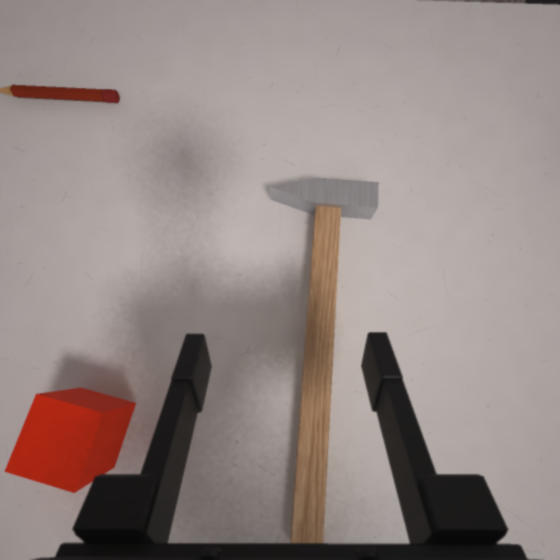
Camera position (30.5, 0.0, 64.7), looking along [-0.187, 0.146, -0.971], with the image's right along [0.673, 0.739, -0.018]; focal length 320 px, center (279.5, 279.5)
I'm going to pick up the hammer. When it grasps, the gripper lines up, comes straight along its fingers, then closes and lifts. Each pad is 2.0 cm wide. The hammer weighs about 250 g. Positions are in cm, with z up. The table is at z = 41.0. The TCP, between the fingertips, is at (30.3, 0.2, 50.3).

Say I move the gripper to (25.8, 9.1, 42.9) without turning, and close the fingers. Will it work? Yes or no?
Yes

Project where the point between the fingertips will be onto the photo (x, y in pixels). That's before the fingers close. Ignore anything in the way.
(334, 222)
